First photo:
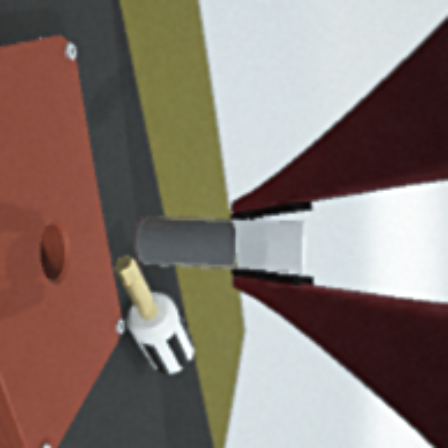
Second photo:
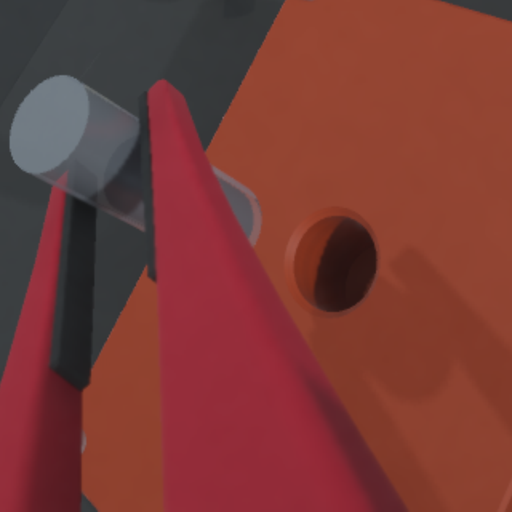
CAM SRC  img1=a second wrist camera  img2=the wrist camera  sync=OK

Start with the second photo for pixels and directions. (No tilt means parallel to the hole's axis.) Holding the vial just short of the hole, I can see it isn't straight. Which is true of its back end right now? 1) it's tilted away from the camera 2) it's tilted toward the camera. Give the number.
2

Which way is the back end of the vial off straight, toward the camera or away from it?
Toward the camera, by 3°.

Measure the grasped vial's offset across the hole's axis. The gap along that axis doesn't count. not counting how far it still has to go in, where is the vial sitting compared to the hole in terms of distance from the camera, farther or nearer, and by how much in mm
farther, 2 mm

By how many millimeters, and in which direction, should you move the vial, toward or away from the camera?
2 mm toward the camera

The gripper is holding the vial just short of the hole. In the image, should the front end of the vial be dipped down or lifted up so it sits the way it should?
up

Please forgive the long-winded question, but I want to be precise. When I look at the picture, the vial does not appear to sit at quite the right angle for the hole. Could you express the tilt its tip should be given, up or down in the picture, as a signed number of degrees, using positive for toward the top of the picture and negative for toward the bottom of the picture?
+2°

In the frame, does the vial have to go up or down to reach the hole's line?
It has to go up in the frame.
